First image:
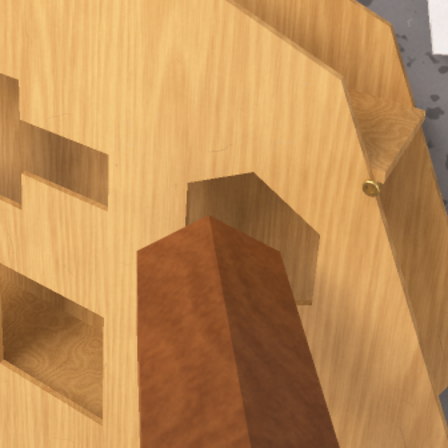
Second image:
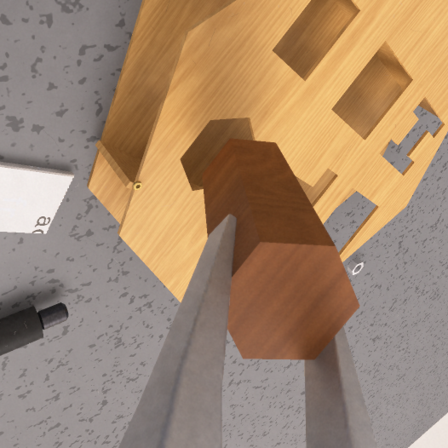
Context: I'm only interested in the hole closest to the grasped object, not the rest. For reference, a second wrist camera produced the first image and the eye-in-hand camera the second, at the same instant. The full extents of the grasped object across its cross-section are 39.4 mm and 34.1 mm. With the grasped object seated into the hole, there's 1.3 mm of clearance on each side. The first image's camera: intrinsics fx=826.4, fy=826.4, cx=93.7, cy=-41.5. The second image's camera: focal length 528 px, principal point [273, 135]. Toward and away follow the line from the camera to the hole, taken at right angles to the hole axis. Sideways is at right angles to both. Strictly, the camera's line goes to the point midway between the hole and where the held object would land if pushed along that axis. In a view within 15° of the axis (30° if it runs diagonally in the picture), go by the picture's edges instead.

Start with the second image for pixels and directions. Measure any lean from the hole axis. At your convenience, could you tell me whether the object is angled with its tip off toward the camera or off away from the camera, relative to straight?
Away

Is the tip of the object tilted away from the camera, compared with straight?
Yes

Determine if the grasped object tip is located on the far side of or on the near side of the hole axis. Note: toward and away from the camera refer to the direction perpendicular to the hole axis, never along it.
Far side

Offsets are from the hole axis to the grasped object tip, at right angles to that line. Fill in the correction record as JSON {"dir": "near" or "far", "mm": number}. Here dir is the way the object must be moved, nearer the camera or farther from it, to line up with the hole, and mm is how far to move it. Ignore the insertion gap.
{"dir": "near", "mm": 1}

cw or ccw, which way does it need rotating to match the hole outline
cw
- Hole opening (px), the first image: [247, 242]
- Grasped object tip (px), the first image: [207, 286]
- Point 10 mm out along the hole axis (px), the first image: [230, 263]
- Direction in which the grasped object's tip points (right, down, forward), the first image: [0.03, -0.26, 0.96]
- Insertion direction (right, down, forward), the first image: [0.58, -0.27, 0.77]
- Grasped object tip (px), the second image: [247, 178]
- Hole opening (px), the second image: [220, 154]
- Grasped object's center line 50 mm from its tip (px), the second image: [264, 229]
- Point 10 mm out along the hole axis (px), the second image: [232, 166]
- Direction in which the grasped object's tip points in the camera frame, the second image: [-0.16, -0.27, 0.95]
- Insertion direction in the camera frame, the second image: [-0.59, -0.50, 0.64]
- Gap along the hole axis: 20 mm
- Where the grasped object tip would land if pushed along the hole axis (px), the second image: [223, 154]
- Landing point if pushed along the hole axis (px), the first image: [243, 242]
